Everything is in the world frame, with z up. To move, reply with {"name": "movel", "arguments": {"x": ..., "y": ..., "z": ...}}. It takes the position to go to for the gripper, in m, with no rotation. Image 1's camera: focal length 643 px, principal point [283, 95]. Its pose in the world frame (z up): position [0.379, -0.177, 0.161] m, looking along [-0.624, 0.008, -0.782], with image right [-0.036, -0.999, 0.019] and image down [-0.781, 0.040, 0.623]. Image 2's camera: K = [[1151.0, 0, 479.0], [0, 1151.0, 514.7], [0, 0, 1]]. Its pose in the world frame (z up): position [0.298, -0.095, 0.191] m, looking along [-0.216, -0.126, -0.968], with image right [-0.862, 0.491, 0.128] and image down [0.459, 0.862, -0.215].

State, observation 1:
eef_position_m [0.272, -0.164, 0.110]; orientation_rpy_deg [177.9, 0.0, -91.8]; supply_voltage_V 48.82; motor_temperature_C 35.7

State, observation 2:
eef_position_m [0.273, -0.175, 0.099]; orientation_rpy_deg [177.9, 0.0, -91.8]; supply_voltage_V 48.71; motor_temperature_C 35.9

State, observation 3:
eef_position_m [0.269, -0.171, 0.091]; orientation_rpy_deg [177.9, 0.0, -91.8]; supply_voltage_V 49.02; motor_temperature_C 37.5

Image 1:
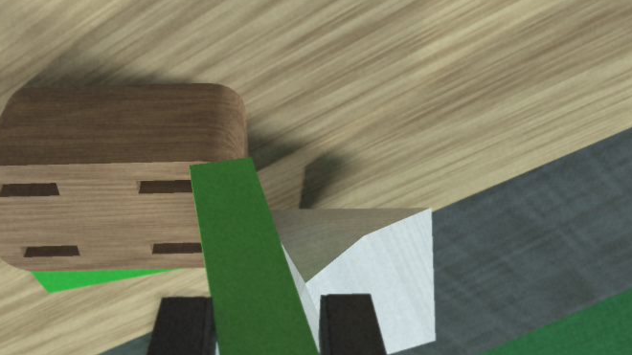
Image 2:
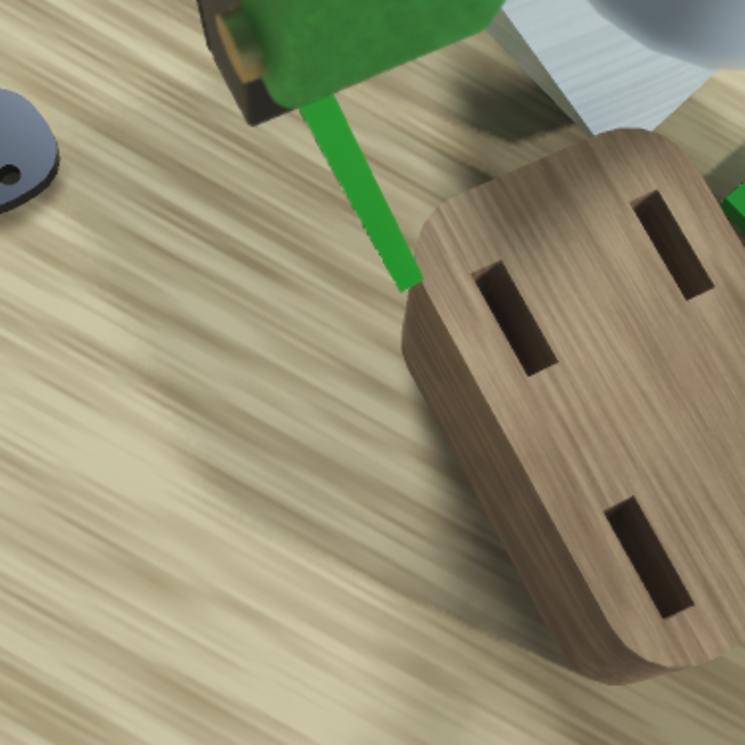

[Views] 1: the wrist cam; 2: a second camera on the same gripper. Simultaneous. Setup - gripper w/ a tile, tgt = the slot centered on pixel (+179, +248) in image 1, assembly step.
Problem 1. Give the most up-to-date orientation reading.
[177.9, 0.0, -91.8]
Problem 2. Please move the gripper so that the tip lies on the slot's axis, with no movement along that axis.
{"name": "movel", "arguments": {"x": 0.228, "y": -0.153, "z": 0.091}}
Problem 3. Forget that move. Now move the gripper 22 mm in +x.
{"name": "movel", "arguments": {"x": 0.291, "y": -0.171, "z": 0.091}}
